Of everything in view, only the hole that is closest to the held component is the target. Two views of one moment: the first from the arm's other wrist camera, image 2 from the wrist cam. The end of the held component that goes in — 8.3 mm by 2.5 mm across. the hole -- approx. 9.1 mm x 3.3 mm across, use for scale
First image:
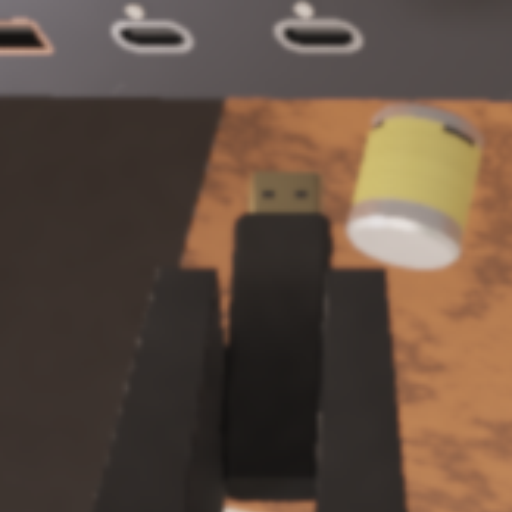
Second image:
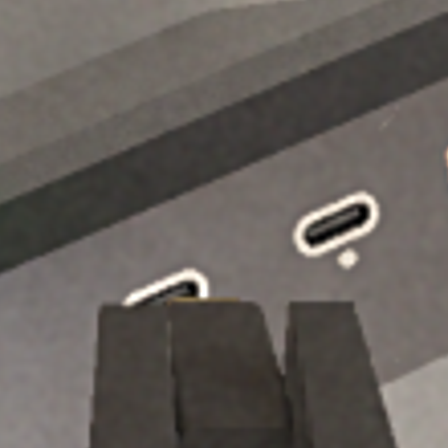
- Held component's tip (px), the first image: (286, 176)
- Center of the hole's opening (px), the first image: (318, 35)
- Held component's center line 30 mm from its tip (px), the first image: (276, 415)
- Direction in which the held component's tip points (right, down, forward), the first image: [-0.01, -0.86, 0.50]
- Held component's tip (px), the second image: (204, 307)
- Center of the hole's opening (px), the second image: (164, 301)
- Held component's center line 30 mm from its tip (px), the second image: (228, 421)
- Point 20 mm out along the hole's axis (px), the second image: (227, 361)
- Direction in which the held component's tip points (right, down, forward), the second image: [0.08, -0.29, 0.95]
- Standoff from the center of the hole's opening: 16.5 mm
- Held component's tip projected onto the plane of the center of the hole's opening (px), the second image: (153, 262)
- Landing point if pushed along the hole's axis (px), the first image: (331, 66)

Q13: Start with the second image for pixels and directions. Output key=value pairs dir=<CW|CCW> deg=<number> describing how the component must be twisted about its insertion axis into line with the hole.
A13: dir=CCW deg=19

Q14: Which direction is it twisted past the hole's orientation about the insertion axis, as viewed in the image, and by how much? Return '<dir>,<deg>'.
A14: clockwise,19

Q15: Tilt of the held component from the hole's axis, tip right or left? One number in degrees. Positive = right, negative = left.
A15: 16

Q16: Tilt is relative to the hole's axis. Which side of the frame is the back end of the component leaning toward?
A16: Left

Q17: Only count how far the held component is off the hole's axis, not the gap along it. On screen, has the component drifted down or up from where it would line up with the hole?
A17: Up

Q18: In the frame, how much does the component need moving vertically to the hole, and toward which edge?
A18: 4.8 mm, toward the bottom edge

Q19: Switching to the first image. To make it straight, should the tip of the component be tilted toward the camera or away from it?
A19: The tip should be tilted 5° toward the camera.

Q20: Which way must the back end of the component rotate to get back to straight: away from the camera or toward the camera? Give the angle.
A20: Away from the camera, 5°
